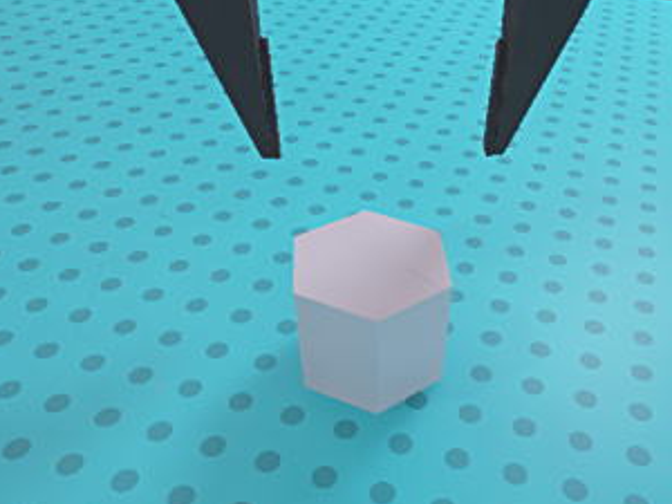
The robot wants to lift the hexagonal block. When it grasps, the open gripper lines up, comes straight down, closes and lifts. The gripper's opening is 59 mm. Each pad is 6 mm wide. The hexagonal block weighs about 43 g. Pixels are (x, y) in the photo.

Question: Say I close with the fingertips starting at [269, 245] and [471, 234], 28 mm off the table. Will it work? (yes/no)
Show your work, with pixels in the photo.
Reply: Way in: clear.
The fingers overlap it by 8 mm from their tips.
They only catch its edge, so the first finger pushes it aside.
Answer: no
